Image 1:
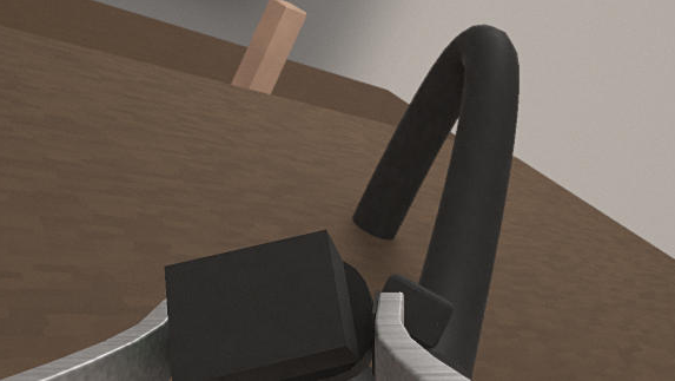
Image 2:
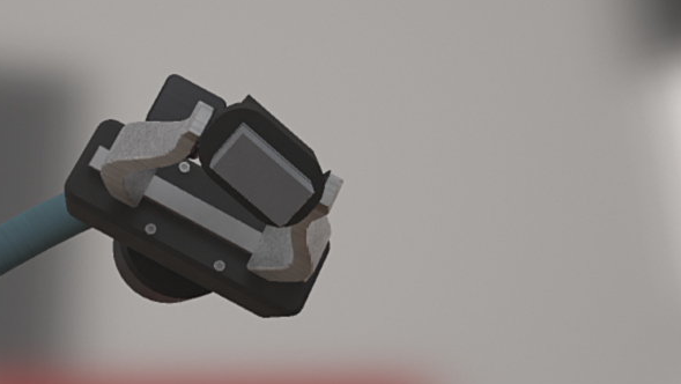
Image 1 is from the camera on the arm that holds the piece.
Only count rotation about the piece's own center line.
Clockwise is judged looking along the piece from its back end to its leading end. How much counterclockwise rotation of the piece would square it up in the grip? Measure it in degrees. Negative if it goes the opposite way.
-12

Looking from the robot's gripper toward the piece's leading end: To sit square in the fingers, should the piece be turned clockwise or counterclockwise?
Clockwise

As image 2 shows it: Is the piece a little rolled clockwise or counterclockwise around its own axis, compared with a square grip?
Clockwise
